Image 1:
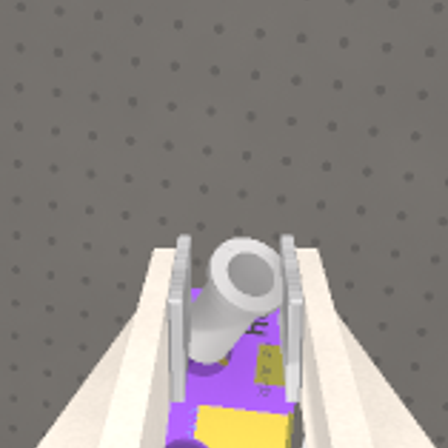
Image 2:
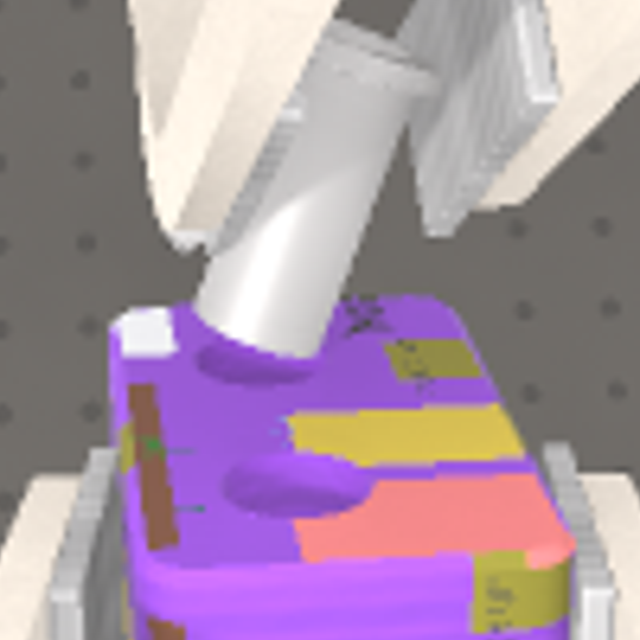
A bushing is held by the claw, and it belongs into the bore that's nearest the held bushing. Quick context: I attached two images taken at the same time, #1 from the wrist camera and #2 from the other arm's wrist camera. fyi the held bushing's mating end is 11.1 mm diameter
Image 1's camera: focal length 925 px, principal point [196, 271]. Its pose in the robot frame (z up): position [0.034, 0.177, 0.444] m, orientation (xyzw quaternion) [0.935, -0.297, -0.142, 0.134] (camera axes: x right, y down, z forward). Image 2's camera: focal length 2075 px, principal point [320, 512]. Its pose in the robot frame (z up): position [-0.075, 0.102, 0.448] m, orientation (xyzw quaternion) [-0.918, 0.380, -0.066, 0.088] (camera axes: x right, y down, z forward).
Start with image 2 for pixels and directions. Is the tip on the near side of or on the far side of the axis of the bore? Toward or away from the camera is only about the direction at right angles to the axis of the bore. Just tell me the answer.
Far side
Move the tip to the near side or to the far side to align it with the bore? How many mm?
Near side, 1.6 mm
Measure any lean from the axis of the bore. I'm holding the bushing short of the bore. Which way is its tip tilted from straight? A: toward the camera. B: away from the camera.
A
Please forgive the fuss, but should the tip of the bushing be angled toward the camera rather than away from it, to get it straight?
No
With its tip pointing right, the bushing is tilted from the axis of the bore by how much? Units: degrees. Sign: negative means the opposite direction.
-20
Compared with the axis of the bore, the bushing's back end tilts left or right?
Right
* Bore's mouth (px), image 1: [203, 350]
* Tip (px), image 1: [203, 337]
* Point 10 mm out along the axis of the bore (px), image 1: [202, 327]
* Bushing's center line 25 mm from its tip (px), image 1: [249, 276]
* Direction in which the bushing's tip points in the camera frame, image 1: [-0.32, 0.49, 0.81]
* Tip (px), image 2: [256, 329]
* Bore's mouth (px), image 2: [261, 359]
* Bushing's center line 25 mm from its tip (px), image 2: [359, 46]
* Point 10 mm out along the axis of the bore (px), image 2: [260, 246]
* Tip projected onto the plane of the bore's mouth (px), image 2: [256, 352]
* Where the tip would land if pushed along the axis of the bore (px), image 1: [203, 342]
